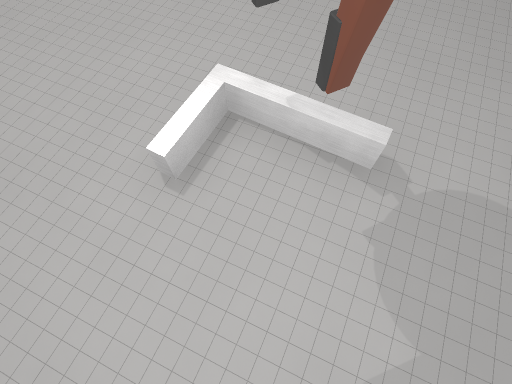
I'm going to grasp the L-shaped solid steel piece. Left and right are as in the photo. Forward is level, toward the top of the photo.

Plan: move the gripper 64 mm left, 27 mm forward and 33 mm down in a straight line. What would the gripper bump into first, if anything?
Nothing
